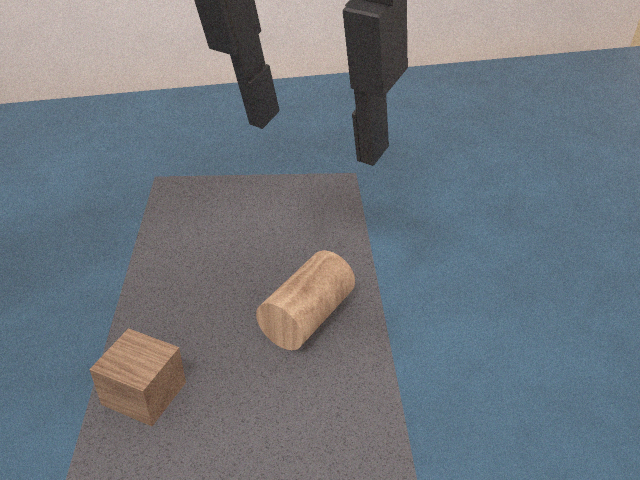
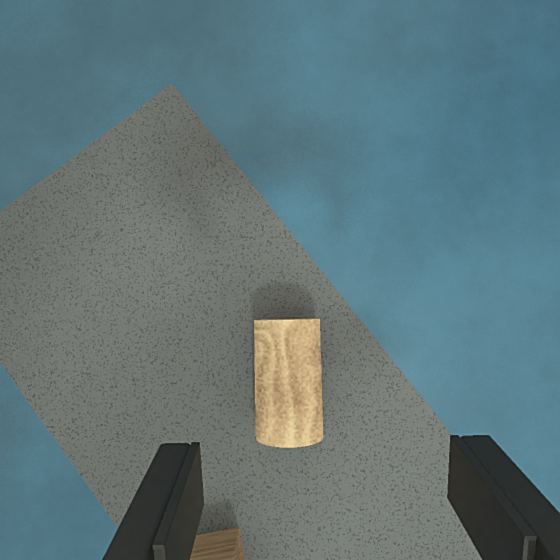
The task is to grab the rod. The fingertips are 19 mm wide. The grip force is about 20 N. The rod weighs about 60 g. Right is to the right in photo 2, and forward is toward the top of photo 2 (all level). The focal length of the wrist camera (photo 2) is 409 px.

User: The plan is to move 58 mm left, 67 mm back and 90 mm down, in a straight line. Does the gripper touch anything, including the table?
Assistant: No

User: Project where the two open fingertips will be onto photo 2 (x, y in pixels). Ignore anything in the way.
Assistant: [118, 542] and [258, 539]

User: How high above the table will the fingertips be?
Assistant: 75 mm

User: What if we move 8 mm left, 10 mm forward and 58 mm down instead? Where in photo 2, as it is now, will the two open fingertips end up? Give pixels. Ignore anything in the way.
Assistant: [210, 395] and [371, 390]

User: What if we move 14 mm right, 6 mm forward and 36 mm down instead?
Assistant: [259, 419] and [446, 414]

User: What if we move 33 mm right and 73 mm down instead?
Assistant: [307, 410] and [457, 406]

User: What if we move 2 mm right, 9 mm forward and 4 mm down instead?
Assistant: [213, 436] and [450, 430]
